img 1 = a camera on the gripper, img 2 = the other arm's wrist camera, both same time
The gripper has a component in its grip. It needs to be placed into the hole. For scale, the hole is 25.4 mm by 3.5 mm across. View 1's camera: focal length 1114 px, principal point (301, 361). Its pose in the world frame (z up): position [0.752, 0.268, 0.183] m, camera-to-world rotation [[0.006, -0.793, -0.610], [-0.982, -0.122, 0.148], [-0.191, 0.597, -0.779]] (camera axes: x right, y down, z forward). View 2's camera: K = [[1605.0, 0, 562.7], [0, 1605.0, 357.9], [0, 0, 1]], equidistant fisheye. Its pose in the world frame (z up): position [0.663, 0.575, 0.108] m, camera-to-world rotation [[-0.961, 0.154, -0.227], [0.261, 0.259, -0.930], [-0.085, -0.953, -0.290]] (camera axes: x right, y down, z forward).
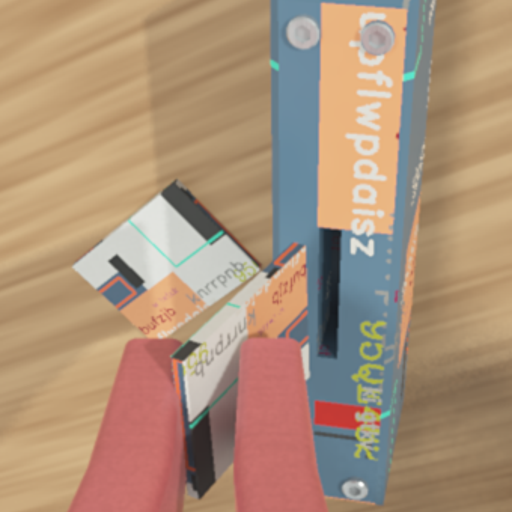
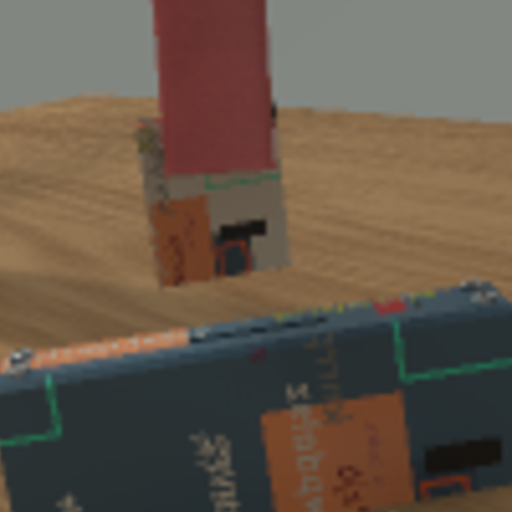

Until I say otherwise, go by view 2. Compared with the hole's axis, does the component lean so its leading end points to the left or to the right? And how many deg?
left, 1°

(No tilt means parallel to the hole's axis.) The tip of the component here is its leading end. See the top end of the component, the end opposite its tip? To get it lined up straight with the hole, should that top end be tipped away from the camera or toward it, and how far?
Away from the camera, 18 degrees.

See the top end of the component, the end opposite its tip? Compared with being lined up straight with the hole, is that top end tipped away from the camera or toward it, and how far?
Toward the camera, 18 degrees.

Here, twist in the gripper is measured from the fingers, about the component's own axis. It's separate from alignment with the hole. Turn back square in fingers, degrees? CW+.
+2°

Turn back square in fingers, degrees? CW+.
+2°

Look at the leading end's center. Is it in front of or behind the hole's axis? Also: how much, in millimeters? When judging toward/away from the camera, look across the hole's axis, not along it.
in front, 2 mm

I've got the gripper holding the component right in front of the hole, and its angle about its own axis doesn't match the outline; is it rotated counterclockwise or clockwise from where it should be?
It's rotated 2° counterclockwise from where it should be.

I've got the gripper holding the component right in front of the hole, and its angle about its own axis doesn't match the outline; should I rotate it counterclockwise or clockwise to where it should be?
Rotate it 2° clockwise.
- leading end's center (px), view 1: (302, 311)
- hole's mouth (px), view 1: (328, 295)
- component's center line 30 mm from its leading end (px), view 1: (193, 423)
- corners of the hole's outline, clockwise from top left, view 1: (319, 227), (341, 229), (337, 359), (316, 356)
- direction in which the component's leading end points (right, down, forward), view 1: [0.48, -0.53, 0.70]
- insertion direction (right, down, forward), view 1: [0.19, -0.60, 0.78]
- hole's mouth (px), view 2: (257, 330)
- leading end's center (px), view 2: (224, 274)
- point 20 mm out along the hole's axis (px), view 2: (243, 223)
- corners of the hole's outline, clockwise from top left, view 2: (188, 338), (325, 317), (327, 322), (189, 343)
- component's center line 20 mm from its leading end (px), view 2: (212, 175)
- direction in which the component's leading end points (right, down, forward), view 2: [0.00, 0.83, 0.56]
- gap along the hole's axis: 12 mm
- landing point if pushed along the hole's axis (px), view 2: (233, 337)
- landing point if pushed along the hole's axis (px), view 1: (315, 270)
